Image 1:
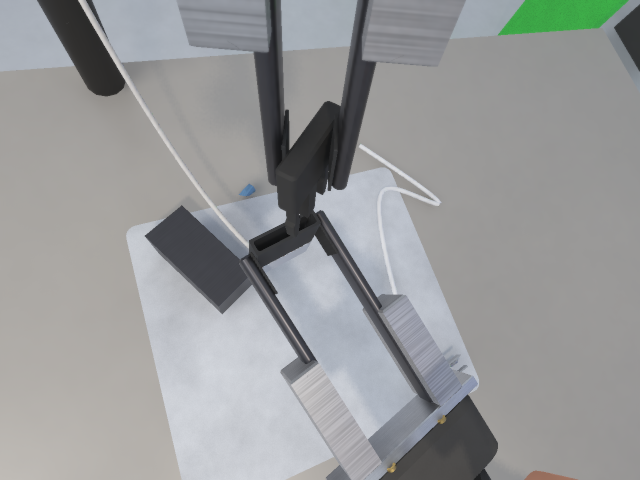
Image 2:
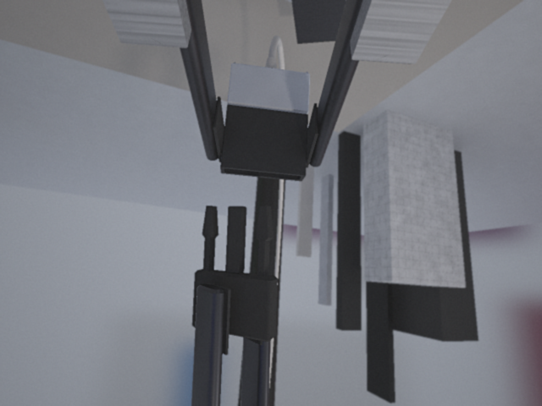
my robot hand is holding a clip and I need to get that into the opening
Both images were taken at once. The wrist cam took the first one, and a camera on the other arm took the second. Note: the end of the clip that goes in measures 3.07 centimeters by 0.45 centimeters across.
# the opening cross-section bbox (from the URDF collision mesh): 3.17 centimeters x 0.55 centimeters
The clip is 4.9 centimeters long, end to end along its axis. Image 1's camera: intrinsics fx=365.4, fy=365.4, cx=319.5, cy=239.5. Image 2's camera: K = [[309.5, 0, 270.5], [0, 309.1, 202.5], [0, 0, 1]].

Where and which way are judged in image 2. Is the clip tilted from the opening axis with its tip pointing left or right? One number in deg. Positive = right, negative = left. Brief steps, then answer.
Tip at x=237, y=206
30 mm back along its center line: x=234, y=282
If it were straight, that would be at x=230, y=283
The difference has a component of 3.5 px right
At about 2.6 px/mm, that's 3.5 / 2.6 = 1.3 mm
Its tail end leans asin(1.3 / 30) = 2° that way, so its tip points left
Answer: -2
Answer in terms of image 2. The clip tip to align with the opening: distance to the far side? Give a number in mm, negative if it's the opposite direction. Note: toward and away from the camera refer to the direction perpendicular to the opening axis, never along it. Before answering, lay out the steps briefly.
Image 2: tip at x=237, y=206, opening at x=262, y=174
Image 1: tip at x=306, y=211, opening at x=285, y=231
Let g be the gap along the axis, d the offset away from image 2's camera, and s the offset to the right in image 2
s ≈ -9.1 mm
In image 2 it looks 13.4 mm out along the axis: 0.95 g + 0.31 d + 0.01 s = 13.4
In image 1 it looks 6.2 mm across the axis (right is positive): -0.73 d - 0.68 s = 6.2
Solving: g = 14.2 mm, d = 0.0 mm
Answer: 0.0
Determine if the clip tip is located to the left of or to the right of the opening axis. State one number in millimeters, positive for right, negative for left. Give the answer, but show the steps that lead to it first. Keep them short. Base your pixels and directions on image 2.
Tip at x=237, y=206, opening at x=262, y=174
Gap along the axis ≈ 14.2 mm
Pushed straight in, it lands at x=240, y=172
Its miss has a component of 22.2 px left
Scale that way ≈ 2.43 px/mm
Offset = 22.2 / 2.43 = 9.1 mm
Answer: -9.1
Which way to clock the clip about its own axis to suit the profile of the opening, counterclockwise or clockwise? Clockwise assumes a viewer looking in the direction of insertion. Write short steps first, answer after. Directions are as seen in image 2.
Across its tip, its midline runs from x=208, y=206 to x=269, y=206
Matched to the opening, that would run from x=202, y=204 to x=271, y=207
So it's rolled about 29° counterclockwise
Answer: Clockwise
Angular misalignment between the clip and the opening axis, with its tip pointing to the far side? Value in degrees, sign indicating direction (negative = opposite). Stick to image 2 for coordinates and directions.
-9
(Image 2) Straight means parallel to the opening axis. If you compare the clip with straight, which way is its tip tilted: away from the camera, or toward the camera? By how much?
Toward the camera, 9 degrees
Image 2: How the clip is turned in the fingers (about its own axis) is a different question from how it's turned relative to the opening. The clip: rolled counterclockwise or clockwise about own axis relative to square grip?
Clockwise
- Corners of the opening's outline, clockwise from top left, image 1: x=252, y=241, x=311, y=212, x=317, y=221, x=258, y=252
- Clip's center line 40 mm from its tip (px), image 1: x=310, y=154
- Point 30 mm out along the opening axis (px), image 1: x=293, y=206
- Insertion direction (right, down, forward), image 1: [-0.18, 0.31, 0.93]
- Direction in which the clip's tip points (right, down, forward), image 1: [-0.06, 0.41, 0.91]
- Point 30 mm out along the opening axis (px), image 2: x=257, y=247
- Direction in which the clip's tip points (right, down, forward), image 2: [0.03, -1.00, 0.08]
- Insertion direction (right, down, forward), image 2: [0.07, -0.97, 0.23]
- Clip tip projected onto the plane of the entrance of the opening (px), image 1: x=302, y=222
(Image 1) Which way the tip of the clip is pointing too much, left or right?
It points too much to the right.
